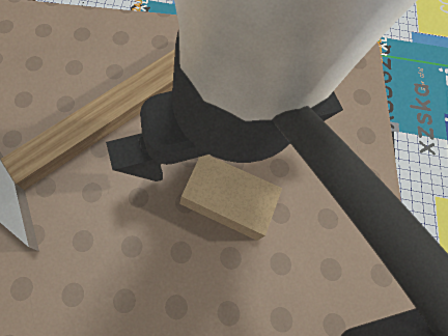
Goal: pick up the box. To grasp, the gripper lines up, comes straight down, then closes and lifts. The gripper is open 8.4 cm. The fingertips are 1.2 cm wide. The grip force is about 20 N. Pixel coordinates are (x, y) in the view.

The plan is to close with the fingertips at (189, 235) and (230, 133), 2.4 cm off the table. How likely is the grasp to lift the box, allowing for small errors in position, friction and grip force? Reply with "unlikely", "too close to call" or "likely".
too close to call
